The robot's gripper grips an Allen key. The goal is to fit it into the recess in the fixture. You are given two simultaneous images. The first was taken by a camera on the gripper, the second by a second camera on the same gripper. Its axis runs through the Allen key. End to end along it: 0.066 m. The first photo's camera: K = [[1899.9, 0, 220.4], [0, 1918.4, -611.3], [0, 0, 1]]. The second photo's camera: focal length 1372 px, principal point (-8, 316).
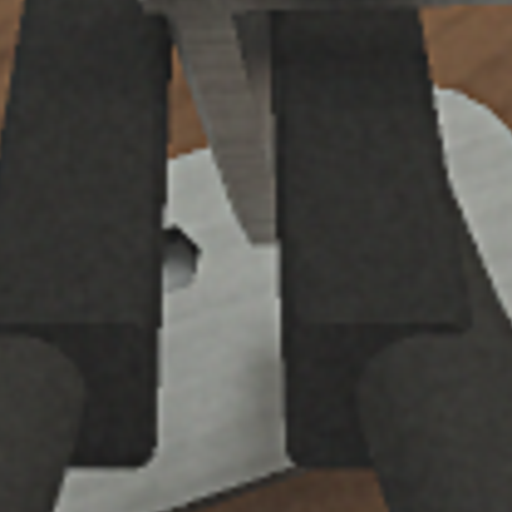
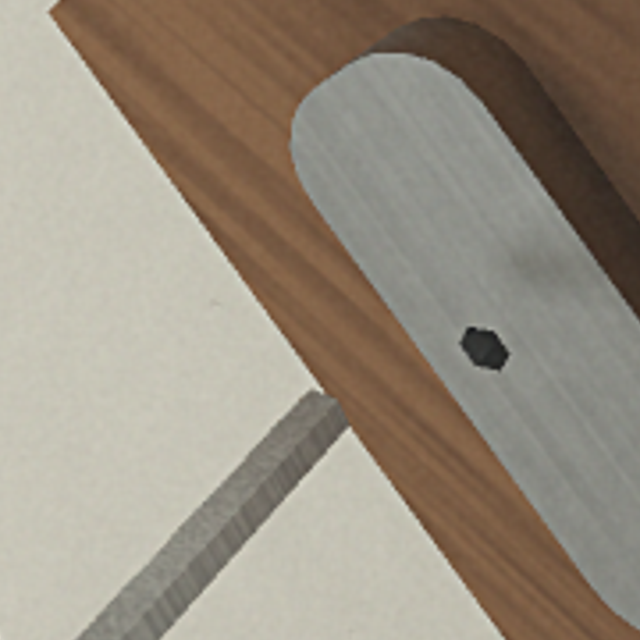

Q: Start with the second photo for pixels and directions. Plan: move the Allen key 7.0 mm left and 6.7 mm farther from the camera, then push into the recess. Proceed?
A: Not yet. That move goes the wrong way. Tilt the Allen key's rear end 3° left, pivoting on its tip. Turn it 16° counterclockwise, as seen from its rear end. Shift the Allen key 7.0 mm right and 6.7 mm farther from the camera. Then slide it straight in.
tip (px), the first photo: (269, 211)
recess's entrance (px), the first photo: (168, 259)
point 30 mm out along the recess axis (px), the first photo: (145, 179)
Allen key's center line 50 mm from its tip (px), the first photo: (219, 27)
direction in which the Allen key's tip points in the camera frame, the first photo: [0.08, 0.56, 0.83]
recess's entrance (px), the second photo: (484, 348)
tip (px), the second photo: (325, 410)
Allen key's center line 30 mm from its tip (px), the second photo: (138, 616)
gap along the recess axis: 26.5 mm
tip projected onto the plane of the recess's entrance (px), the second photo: (466, 272)
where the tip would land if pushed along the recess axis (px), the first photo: (274, 279)

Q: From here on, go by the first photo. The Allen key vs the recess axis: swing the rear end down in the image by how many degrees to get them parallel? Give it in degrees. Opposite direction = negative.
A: -1

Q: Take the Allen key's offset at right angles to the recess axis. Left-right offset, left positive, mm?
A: -9.5 mm

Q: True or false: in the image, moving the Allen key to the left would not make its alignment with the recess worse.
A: True
